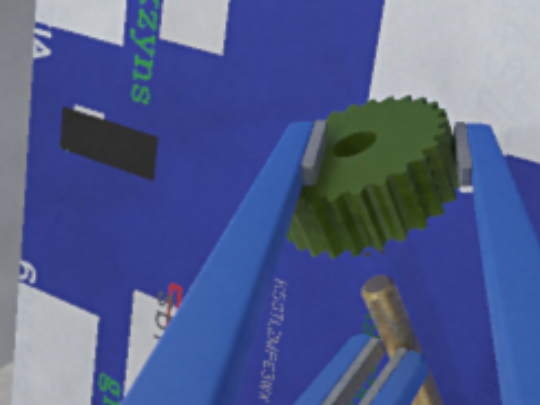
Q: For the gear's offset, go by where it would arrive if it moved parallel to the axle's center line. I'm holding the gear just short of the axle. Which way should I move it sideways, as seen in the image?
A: Left.

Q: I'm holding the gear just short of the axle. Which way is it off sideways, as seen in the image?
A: Right.
